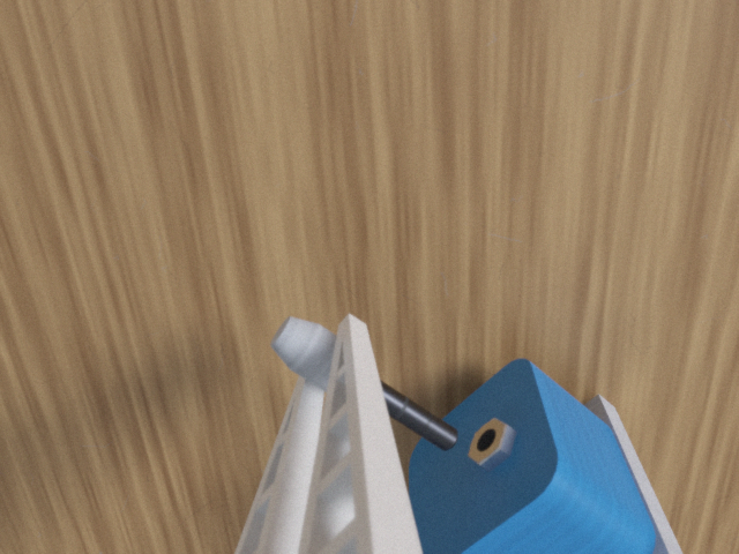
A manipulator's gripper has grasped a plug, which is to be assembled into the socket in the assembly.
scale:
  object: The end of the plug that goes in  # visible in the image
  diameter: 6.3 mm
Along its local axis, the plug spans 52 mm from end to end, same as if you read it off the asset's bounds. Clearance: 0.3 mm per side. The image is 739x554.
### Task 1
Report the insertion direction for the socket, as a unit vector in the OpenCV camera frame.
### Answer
[0.76, 0.61, 0.24]
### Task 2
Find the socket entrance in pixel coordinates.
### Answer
(486, 440)
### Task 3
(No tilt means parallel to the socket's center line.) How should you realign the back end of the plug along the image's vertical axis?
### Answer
Tilt it up
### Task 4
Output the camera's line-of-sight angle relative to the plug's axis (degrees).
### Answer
63
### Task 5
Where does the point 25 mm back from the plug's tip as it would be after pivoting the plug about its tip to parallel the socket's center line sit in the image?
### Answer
(377, 385)
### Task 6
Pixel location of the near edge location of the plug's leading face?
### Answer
(455, 444)
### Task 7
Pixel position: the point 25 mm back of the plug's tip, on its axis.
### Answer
(373, 390)
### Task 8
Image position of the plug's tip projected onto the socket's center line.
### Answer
(461, 421)
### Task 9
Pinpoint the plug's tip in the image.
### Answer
(452, 441)
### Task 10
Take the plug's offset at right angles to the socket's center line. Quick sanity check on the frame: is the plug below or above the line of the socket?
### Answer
Below
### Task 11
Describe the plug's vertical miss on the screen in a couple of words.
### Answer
Too far down
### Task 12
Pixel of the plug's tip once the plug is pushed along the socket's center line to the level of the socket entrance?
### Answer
(477, 460)
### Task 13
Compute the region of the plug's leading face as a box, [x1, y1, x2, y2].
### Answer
[446, 433, 458, 449]
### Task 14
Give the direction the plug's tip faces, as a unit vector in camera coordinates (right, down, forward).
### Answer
[0.80, 0.55, 0.22]
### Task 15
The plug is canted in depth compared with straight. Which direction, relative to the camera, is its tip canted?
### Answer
Toward the camera
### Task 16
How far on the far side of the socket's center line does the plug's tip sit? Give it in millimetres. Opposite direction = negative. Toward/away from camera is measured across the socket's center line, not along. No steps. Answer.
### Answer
-2.3
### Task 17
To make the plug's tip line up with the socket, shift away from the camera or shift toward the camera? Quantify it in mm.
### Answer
2.3 mm away
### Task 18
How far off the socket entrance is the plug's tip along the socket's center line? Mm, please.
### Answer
9.0 mm
